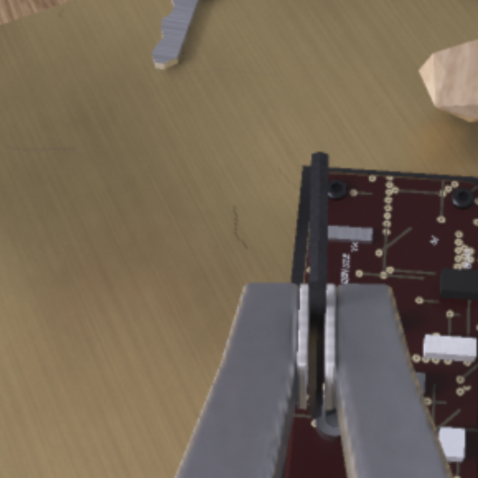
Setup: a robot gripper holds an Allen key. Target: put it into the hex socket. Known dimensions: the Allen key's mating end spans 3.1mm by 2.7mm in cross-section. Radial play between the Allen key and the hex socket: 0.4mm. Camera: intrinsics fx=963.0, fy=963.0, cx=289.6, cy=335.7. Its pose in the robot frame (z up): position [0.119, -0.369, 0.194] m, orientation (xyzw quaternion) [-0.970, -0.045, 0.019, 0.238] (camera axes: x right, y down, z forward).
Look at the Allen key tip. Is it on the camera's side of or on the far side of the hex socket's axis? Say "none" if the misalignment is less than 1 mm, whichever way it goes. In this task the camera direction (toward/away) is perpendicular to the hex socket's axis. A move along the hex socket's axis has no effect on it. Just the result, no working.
none
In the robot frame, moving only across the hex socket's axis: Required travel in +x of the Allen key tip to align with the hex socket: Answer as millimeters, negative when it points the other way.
3.9
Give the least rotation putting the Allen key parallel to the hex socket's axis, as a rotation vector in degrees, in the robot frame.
[3, 0, 0]
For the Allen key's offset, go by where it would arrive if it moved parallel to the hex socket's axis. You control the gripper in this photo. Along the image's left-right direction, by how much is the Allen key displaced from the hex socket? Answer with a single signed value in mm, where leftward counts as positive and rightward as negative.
+3.9 mm
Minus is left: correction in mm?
3.9 mm
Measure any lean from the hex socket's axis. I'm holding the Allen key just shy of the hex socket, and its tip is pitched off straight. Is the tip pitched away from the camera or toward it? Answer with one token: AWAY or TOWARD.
TOWARD
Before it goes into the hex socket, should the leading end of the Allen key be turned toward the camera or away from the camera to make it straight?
away
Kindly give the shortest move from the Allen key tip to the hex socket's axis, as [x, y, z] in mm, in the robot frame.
[3.9, -0.1, 0.0]
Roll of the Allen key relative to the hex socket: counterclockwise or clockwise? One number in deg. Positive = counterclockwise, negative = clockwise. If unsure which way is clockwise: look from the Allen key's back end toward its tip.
4
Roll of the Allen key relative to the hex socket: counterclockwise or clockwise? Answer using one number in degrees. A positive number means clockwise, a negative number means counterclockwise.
-4
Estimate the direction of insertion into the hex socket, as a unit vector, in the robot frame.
[0.00, 0.11, -0.99]
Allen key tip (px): (315, 412)
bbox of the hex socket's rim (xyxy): [326, 407, 343, 425]
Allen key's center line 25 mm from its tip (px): (316, 364)
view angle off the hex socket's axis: 17°
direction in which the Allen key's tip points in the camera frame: [0.02, 0.41, 0.91]
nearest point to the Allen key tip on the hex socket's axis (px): (334, 414)
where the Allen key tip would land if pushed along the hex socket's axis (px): (315, 414)
